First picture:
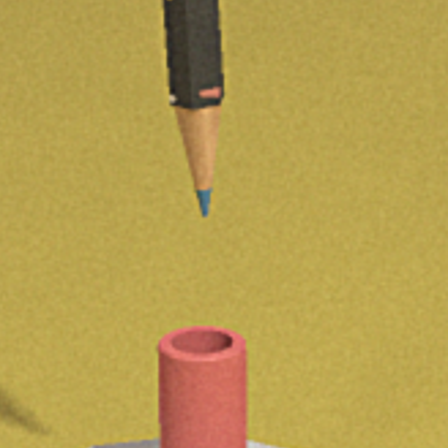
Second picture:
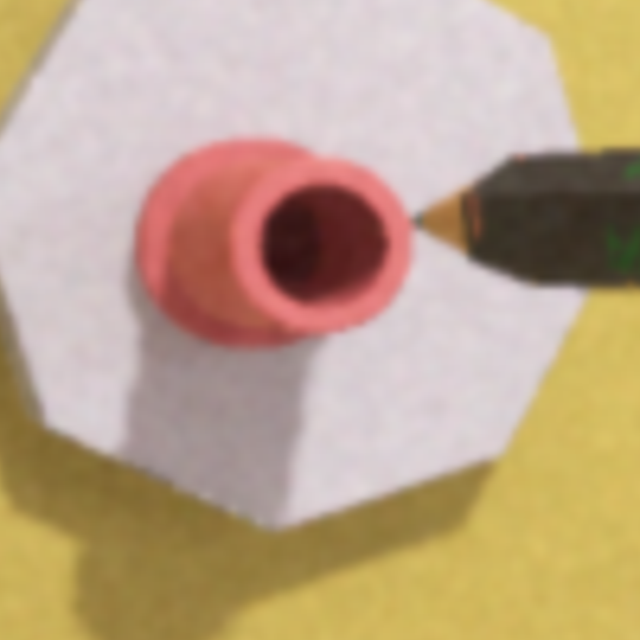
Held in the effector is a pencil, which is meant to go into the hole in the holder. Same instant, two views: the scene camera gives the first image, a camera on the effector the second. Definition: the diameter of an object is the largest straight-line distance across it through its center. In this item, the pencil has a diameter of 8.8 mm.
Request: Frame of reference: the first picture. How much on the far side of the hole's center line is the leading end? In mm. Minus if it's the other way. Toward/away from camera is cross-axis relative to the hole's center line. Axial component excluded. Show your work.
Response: The first picture: leading end at (205, 215), hole at (202, 341)
The second picture: leading end at (415, 220), hole at (324, 245)
Let g be the gap along the axis, d the offset away from the first picture's camera, and s the offset to the right in the first picture
s ≈ 0.8 mm
In the first picture it looks 19.3 mm out along the axis: 0.92 g + 0.39 d = 19.3
In the second picture it looks -2.0 mm across the axis (down is positive): 0.77 d - 0.64 s = -2.0
Solving: g = 21.8 mm, d = -1.9 mm
Final answer: -1.9
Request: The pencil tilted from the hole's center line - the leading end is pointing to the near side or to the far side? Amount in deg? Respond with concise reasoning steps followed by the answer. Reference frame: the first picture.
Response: If it were straight, the pencil would be seen about 69° from end-on
It's seen about 67° from end-on
Its back end leans 69 - 67 = 2° to the near side, so its leading end points to the far side
Final answer: far side, 2 degrees
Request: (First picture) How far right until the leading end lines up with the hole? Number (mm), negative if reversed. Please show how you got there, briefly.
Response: Leading end at (205, 215), hole at (202, 341)
Gap along the axis ≈ 21.8 mm
Pushed straight in, it lands at (207, 346)
Its miss has a component of 4.9 px right
Scale that way ≈ 6.46 px/mm
Offset = 4.9 / 6.46 = 0.8 mm
Final answer: -0.8
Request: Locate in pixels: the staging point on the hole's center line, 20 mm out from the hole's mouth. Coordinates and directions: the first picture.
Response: (200, 221)
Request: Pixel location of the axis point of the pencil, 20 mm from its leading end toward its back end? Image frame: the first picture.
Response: (197, 94)
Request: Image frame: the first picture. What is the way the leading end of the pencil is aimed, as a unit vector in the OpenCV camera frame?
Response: [0.05, 0.93, 0.36]
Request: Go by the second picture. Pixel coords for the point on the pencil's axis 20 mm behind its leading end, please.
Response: (525, 220)
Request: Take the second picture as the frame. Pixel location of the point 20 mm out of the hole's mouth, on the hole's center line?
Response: (398, 247)
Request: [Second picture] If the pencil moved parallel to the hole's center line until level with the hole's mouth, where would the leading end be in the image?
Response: (333, 220)
